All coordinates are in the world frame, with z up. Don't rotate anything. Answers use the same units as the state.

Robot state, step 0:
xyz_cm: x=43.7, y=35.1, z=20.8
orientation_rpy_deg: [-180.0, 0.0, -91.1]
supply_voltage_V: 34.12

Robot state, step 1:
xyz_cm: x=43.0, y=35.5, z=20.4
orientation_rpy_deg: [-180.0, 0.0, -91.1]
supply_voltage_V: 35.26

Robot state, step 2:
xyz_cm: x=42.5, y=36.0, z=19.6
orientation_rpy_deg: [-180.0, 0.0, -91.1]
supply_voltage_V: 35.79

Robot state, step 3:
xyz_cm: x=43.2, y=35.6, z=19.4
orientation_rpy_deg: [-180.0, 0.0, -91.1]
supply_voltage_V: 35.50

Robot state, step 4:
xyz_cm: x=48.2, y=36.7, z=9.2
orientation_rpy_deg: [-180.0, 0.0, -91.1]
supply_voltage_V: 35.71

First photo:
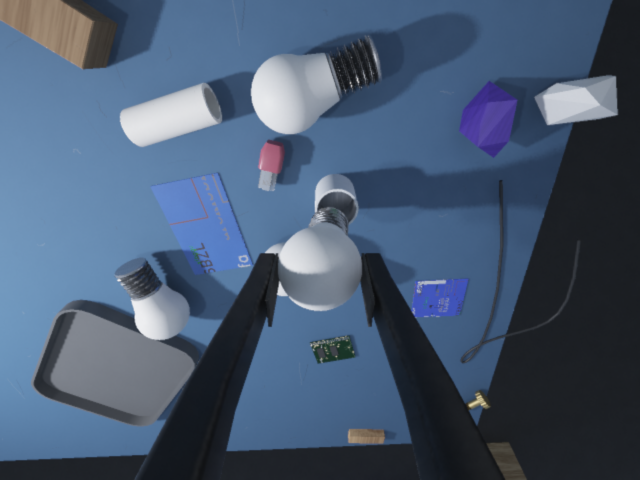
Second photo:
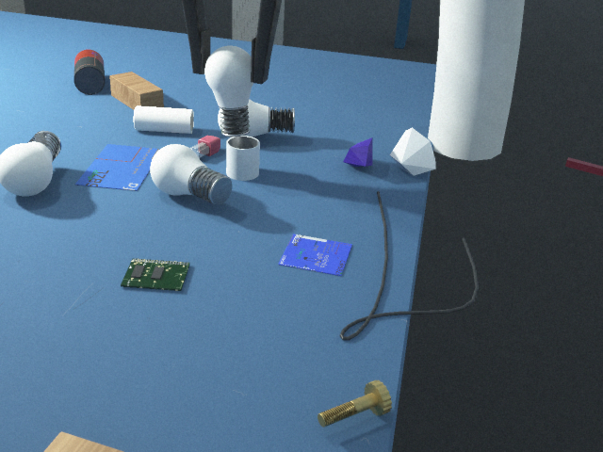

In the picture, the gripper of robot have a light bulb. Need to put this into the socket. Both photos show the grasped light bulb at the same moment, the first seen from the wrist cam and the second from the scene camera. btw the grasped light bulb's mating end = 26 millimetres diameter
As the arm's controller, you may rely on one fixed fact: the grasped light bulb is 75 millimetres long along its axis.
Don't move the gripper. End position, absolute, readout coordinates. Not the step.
x=48.2, y=36.7, z=9.2
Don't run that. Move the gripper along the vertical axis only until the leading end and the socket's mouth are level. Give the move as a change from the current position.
x=0.0, y=0.0, z=-1.1
